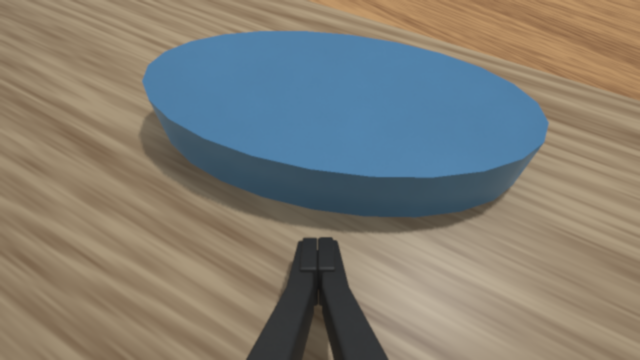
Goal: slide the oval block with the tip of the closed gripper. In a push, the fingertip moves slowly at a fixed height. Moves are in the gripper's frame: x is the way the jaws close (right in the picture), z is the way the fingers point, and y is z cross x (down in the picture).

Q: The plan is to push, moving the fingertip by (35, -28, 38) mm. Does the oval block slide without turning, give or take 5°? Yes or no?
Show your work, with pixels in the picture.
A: The push goes from (318, 254) to (395, 153).
In the picture, it goes mostly up.
The center of mass is at (332, 115). Projected to the push's height, it's at (332, 126).
The push's line passes right of the center of mass.
Pushing up, right of the center of mass, turns it counterclockwise.
Answer: No
